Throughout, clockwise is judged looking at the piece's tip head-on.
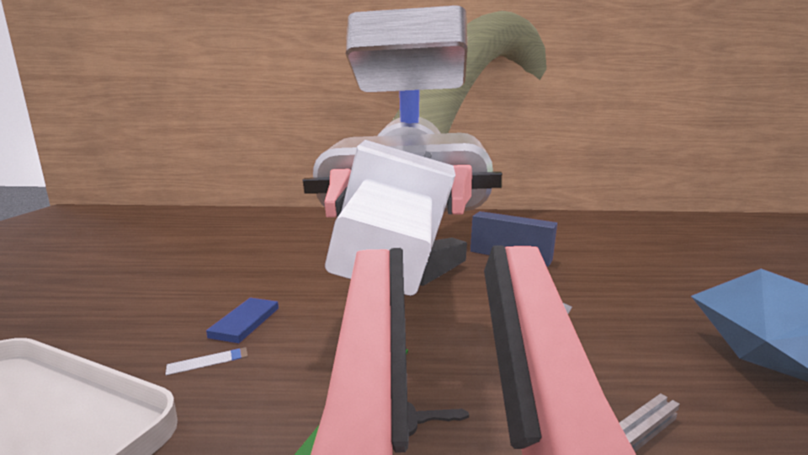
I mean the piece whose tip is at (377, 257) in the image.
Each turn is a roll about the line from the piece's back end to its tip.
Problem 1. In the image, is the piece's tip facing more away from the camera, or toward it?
Toward
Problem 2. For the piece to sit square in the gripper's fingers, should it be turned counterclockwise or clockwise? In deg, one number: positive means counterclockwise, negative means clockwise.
18
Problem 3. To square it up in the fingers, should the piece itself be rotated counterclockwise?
Yes
